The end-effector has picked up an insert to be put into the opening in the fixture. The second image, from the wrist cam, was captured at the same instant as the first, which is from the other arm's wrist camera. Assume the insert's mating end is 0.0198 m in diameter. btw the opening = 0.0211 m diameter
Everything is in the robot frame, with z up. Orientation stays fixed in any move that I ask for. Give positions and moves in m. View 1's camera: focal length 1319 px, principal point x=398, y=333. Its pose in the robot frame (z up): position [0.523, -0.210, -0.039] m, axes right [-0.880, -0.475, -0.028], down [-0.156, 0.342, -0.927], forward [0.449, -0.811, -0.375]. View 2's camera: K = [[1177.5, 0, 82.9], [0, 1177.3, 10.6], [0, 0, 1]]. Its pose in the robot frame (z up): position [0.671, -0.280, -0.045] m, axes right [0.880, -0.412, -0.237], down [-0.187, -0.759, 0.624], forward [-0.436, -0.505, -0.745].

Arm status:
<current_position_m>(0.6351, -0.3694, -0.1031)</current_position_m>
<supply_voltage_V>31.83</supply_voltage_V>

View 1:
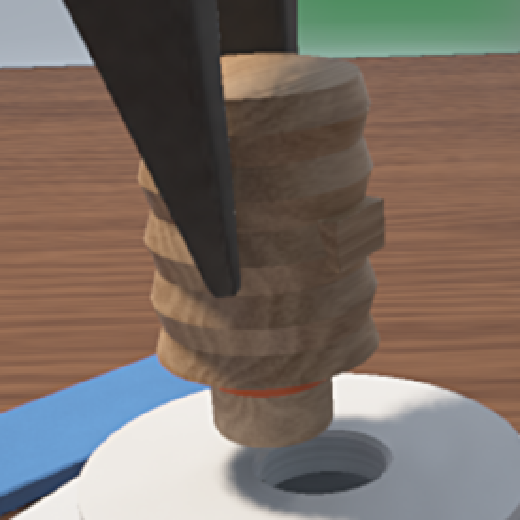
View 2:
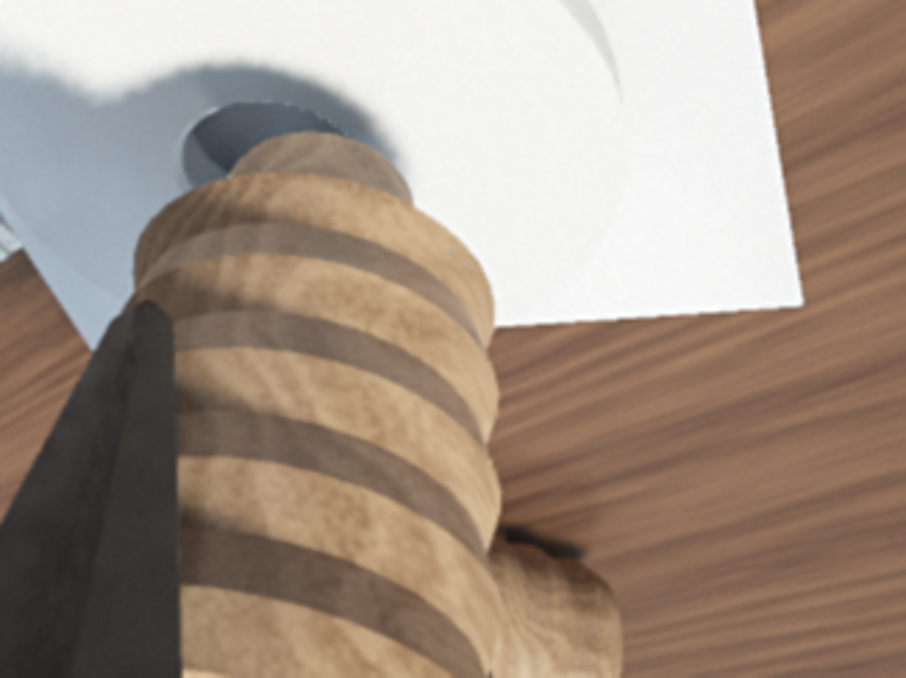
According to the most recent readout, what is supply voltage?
31.83 V
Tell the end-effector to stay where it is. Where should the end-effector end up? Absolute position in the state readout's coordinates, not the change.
(0.6351, -0.3694, -0.1031)
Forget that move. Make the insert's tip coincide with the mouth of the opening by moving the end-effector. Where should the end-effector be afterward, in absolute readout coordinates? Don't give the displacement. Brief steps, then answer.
Now at (0.6351, -0.3694, -0.1031)
Move by (-0.0074, -0.0024, -0.0066)
x: 0.6351 - 0.0074 = 0.6277
y: -0.3694 - 0.0024 = -0.3718
z: -0.1031 - 0.0066 = -0.1097
=> (0.6277, -0.3718, -0.1097)
